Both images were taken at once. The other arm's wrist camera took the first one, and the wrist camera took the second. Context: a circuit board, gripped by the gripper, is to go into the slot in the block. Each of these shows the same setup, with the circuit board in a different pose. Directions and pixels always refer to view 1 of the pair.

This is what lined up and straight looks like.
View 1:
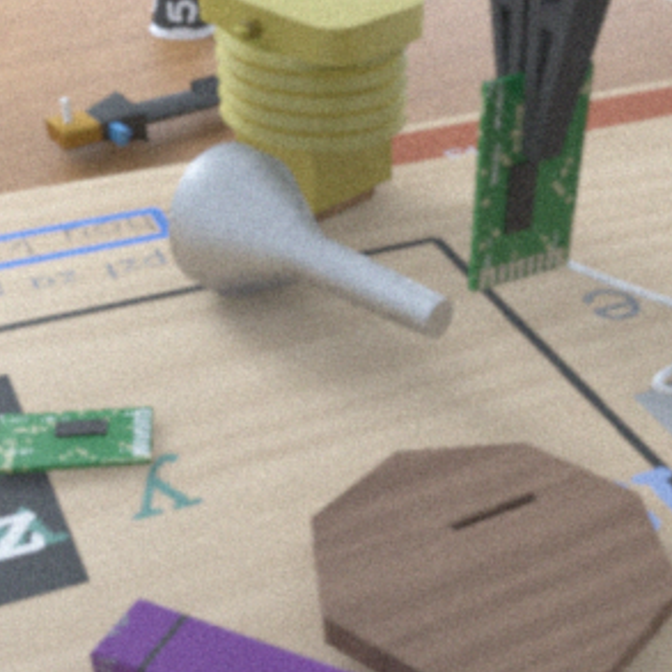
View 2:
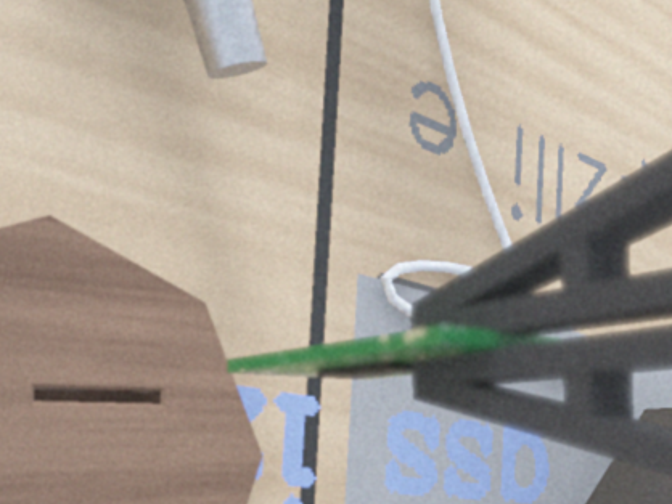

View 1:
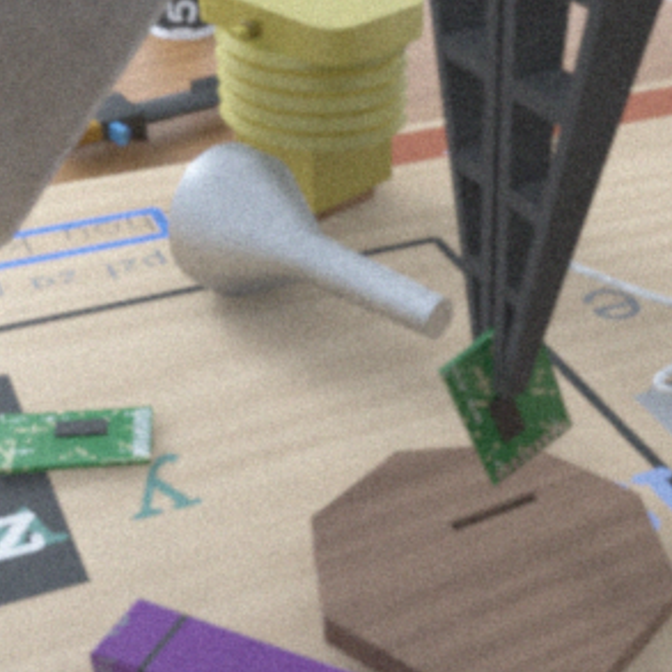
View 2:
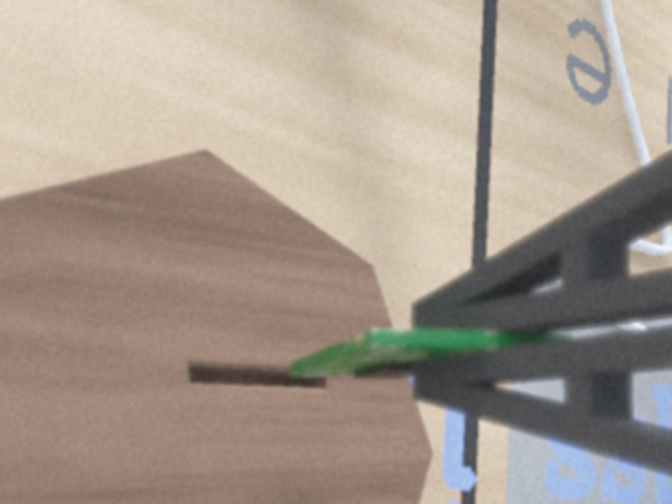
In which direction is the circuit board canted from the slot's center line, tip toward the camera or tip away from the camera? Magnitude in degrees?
away, 16°
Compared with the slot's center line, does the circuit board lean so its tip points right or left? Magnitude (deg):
right, 19°
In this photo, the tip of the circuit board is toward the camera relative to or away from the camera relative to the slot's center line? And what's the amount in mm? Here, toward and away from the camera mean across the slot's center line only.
away, 5.6 mm
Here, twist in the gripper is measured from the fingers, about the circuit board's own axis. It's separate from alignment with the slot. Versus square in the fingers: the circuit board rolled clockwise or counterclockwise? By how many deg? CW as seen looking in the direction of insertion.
0°
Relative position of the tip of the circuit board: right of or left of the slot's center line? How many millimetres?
right, 6.4 mm
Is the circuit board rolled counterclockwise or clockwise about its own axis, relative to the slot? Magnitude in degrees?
0°
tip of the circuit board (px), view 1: (532, 455)
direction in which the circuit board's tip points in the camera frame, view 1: [0.35, 0.50, 0.79]

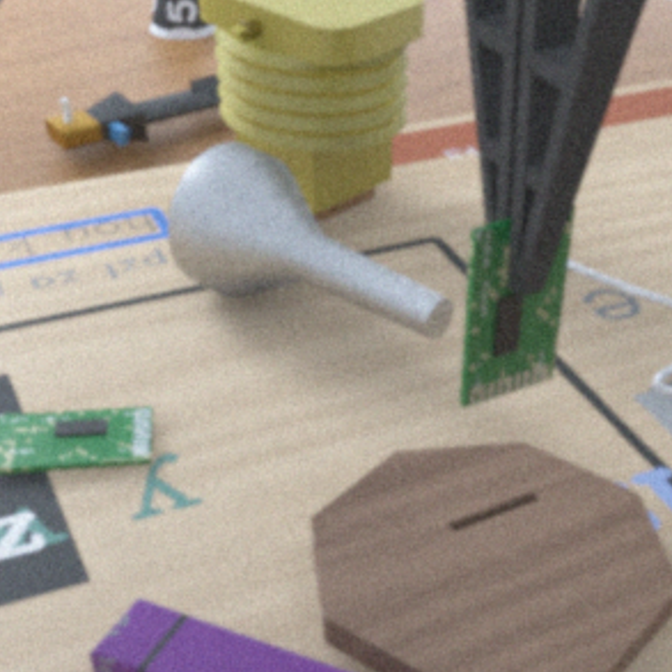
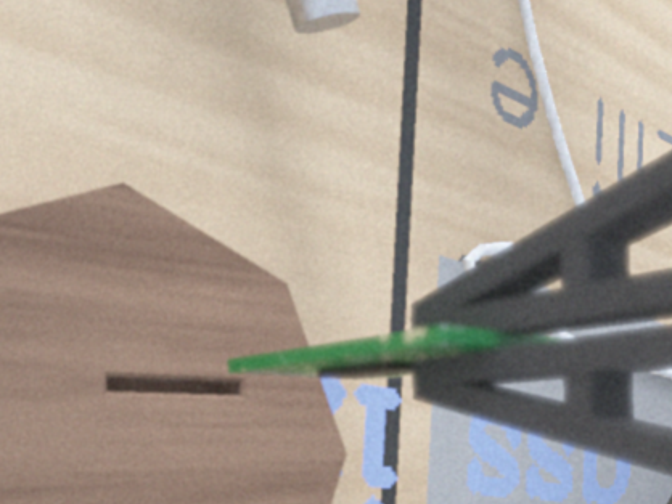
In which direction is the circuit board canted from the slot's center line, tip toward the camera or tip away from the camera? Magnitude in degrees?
0°
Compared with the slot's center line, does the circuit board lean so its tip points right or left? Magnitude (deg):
0°
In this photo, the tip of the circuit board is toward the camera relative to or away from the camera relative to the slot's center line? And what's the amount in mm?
toward, 0.1 mm
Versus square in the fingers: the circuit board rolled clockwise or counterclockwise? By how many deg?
0°
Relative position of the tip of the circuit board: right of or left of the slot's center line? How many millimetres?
left, 0.1 mm
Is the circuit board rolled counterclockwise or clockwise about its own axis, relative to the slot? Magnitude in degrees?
0°
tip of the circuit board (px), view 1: (506, 391)
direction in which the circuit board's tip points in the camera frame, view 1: [-0.01, 0.71, 0.70]

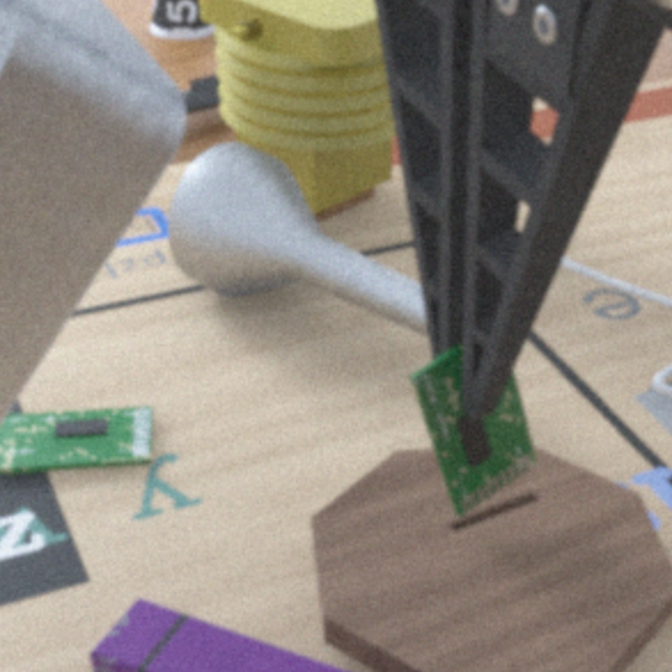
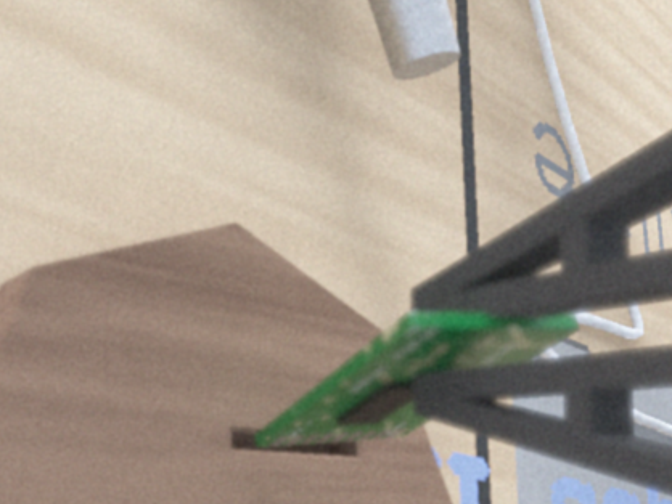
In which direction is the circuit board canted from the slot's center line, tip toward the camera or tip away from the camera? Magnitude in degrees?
away, 4°
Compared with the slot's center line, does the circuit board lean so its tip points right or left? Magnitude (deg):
right, 17°
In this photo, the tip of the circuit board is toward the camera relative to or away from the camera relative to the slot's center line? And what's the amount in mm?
0.0 mm
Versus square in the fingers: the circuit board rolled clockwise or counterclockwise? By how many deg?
counterclockwise, 3°
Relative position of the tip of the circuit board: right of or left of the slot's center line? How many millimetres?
0.0 mm
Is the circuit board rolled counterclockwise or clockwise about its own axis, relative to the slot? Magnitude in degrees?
counterclockwise, 3°
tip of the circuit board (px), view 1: (497, 489)
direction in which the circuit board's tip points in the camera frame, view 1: [0.28, 0.66, 0.69]

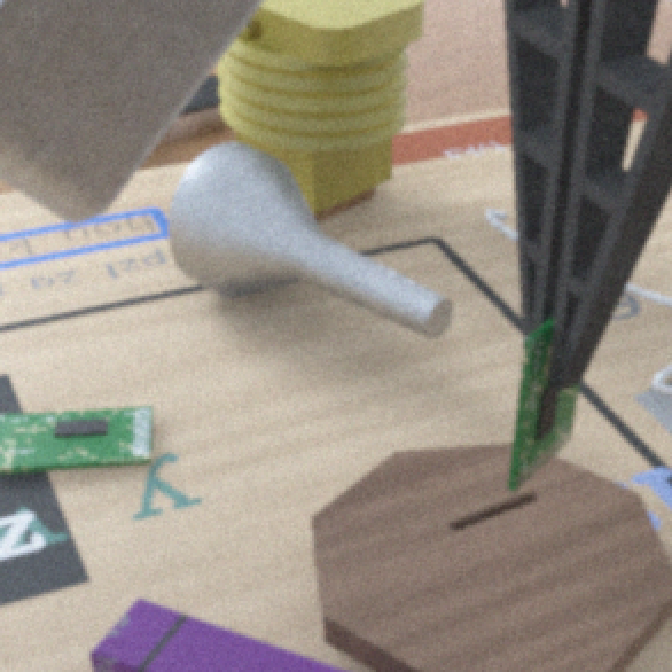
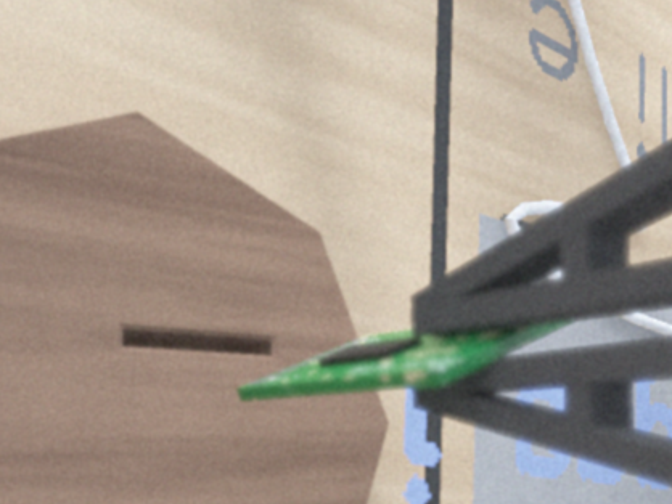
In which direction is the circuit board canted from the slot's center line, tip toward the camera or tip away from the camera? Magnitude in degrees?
away, 3°
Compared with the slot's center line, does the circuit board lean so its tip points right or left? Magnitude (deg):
0°
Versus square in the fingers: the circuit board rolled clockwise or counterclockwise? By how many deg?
counterclockwise, 21°
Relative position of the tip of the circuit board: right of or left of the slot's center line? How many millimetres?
right, 8.0 mm
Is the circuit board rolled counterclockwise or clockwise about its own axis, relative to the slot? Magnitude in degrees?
counterclockwise, 21°
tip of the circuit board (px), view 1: (539, 465)
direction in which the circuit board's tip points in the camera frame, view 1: [-0.01, 0.67, 0.74]
